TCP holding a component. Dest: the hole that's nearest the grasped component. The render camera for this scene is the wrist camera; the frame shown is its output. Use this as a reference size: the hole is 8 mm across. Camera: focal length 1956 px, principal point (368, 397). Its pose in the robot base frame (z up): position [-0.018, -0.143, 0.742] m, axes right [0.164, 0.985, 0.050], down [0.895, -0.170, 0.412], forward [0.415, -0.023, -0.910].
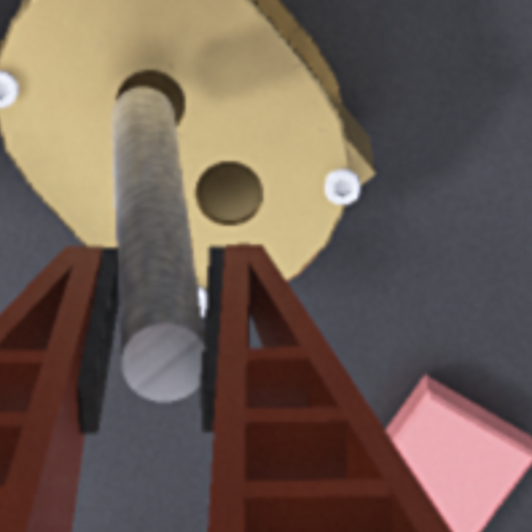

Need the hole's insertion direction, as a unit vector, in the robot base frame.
[0.00, 0.00, -1.00]
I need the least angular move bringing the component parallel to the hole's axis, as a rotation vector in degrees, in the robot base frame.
[4, -2, 0]
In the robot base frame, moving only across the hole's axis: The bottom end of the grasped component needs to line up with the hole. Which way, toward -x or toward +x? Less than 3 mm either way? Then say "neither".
neither
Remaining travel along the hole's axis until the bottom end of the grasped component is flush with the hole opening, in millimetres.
8.0 mm
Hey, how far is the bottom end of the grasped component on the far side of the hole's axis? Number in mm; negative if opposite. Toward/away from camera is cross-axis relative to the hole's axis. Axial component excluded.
-0.6
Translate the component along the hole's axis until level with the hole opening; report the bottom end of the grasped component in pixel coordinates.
(146, 98)
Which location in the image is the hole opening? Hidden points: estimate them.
(150, 104)
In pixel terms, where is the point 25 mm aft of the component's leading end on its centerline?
(149, 196)
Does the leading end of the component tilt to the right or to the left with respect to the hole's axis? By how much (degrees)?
5° left
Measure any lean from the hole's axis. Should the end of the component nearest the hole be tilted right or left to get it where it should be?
right
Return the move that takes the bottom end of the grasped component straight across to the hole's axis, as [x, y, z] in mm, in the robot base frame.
[0.8, 0.3, 0.0]
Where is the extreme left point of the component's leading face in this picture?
(111, 112)
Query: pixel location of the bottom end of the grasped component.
(142, 118)
